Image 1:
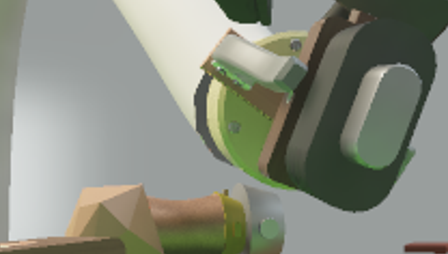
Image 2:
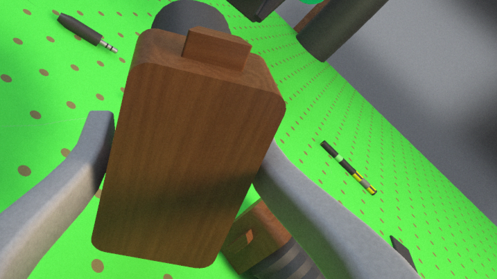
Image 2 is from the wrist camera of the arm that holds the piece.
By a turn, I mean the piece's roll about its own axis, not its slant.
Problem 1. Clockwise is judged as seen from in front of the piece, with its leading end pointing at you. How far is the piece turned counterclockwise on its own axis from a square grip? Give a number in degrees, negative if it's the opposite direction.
15

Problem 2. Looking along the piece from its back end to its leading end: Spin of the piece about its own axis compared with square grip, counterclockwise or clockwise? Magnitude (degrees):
clockwise, 15°

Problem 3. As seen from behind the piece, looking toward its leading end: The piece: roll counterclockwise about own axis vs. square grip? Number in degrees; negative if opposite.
-15

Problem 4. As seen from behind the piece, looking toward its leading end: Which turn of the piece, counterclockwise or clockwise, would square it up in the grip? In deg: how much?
counterclockwise, 15°

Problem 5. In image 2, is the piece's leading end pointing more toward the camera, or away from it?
away
